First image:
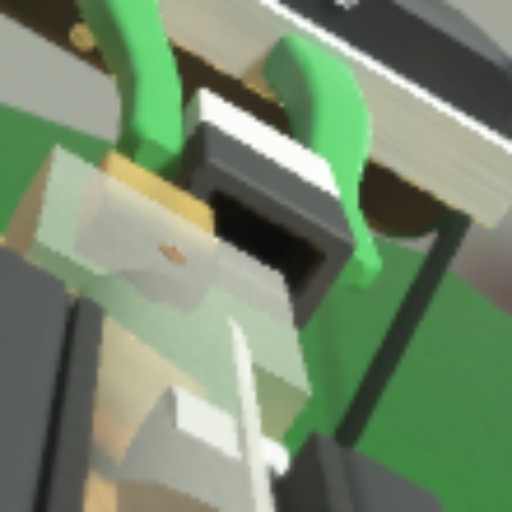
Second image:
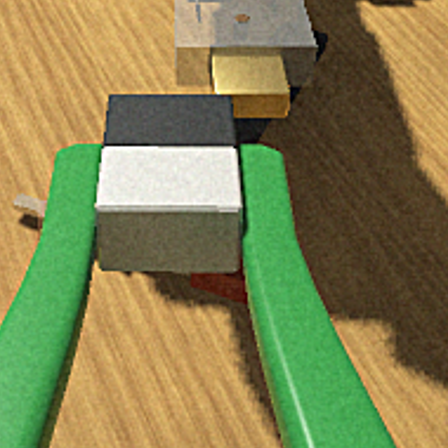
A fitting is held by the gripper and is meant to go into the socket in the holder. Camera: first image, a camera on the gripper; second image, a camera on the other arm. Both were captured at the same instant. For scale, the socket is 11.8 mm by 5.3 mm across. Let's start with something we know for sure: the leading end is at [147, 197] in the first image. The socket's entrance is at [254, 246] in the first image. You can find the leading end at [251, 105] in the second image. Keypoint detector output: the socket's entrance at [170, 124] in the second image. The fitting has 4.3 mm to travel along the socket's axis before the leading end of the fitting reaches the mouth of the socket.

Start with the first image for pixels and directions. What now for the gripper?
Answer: Shift the fitting 9.4 mm to the right and 7.1 mm away from the viewer. Then slide it straight in.
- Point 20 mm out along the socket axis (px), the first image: [270, 344]
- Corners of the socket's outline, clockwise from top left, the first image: [215, 192], [322, 254], [292, 299], [185, 238]
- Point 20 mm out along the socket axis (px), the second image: [170, 51]
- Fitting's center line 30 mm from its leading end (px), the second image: [236, 8]
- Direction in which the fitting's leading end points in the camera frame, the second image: [0.02, 0.55, -0.83]
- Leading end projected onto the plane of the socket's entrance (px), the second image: [253, 123]
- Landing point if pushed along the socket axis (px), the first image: [148, 181]
